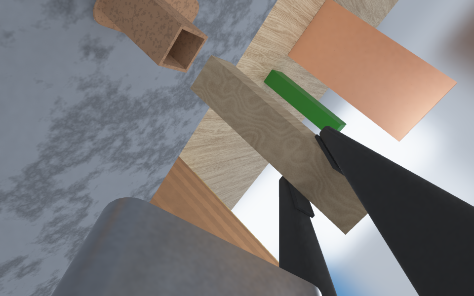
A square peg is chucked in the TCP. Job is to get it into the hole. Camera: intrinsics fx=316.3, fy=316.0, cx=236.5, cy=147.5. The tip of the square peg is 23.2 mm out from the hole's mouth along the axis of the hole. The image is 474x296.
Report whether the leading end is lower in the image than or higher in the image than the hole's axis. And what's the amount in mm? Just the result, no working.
0 mm
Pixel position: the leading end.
(211, 75)
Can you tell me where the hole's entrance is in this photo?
(184, 50)
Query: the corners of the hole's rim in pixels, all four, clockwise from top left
(182, 28), (204, 39), (186, 69), (162, 63)
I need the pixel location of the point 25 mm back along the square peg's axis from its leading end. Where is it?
(242, 103)
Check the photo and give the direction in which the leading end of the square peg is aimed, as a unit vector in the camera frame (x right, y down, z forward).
[-0.68, -0.66, 0.31]
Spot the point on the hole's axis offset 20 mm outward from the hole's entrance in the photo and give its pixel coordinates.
(207, 71)
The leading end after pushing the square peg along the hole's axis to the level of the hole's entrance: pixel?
(184, 51)
